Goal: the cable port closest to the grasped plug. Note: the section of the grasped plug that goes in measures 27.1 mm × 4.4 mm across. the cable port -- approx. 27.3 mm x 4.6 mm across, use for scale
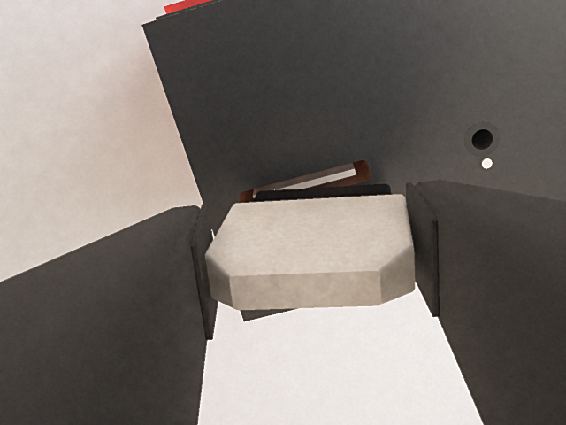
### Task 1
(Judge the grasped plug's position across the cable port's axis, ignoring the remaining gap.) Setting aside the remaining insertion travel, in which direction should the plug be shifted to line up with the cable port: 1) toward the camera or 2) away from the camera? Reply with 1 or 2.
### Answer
1
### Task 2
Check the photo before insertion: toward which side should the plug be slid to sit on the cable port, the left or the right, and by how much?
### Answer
The left, 4 mm
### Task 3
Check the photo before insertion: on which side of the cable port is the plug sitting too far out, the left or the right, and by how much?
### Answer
The right, 4 mm
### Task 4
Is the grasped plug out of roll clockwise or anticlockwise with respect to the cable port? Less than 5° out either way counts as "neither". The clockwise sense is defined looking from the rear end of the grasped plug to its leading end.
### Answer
clockwise
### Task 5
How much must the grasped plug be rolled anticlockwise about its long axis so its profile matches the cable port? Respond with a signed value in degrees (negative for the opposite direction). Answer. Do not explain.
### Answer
10.0
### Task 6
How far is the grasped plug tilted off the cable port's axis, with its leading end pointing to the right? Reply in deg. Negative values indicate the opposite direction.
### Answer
6.2
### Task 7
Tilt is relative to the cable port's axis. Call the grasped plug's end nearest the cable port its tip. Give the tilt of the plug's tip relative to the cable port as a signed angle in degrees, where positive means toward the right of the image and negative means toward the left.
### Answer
+6.2°
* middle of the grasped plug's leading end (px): (322, 197)
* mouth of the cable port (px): (304, 186)
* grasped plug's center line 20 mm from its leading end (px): (315, 235)
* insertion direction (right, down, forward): [0.01, -0.35, 0.94]
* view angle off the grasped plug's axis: 19.6°
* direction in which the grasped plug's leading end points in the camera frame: [0.12, -0.35, 0.93]
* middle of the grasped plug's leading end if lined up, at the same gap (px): (304, 191)
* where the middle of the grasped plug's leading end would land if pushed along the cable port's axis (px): (322, 192)
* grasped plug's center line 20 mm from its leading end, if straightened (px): (328, 234)
